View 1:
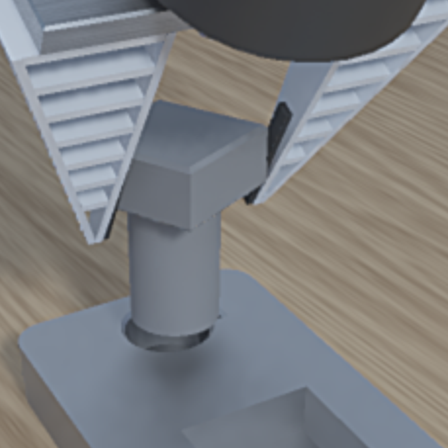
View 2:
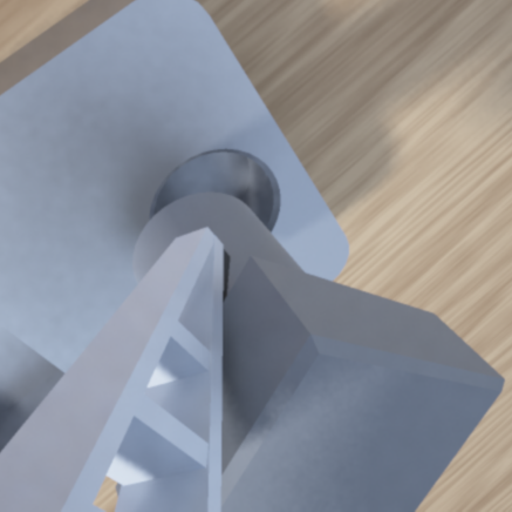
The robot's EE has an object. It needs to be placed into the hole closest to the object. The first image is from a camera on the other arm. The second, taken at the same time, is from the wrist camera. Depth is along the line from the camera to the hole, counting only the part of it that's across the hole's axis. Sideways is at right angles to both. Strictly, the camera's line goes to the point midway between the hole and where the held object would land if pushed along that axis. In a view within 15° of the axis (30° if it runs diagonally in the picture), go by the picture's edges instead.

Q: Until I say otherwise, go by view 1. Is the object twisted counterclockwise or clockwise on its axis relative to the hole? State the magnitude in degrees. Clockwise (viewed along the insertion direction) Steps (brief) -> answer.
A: Across its tip, its midline runs from [140, 300] to [211, 325]
Matched to the hole, that would run from [155, 293] to [195, 333]
So it's rolled about 27° counterclockwise
So: 27° counterclockwise
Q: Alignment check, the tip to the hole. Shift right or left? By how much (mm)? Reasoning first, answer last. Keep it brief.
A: Tip at [174, 312], hole at [167, 324]
Gap along the axis ≈ 7.3 mm
Pushed straight in, it lands at [175, 337]
Its miss has a component of 7.6 px right
Scale that way ≈ 4.0 px/mm
Offset = 7.6 / 4.0 = 1.9 mm
So: 1.9 mm left
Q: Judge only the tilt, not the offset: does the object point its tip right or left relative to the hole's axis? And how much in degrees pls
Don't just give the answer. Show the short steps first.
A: Tip at [174, 312]
30 mm back along its center line: [173, 198]
If it were straight, that would be at [171, 201]
The difference has a component of 2.3 px right
At about 4.42 px/mm, that's 2.3 / 4.42 = 0.5 mm
Its tail end leans asin(0.5 / 30) = 1° that way, so its tip points left
So: 1° left
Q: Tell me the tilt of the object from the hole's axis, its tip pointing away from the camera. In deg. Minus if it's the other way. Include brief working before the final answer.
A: If it were straight, the object would be seen about 57° from end-on
It's seen about 59° from end-on
Its tail end leans 59 - 57 = 2° away from the camera, so its tip points towards the camera
So: -2
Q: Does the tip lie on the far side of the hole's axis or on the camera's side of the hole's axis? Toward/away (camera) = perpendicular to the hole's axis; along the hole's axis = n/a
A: Camera's side
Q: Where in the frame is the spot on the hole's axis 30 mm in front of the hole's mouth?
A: [164, 218]
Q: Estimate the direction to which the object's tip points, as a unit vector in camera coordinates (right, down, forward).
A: [0.02, 0.80, 0.60]
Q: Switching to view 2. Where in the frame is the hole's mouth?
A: [217, 212]
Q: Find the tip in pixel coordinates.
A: [199, 252]
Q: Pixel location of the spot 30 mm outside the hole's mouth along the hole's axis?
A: [286, 316]
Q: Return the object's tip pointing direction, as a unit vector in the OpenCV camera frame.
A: [-0.44, -0.44, 0.79]
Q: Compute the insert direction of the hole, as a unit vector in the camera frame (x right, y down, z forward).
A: [-0.40, -0.43, 0.81]
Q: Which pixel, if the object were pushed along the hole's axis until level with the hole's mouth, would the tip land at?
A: [187, 230]
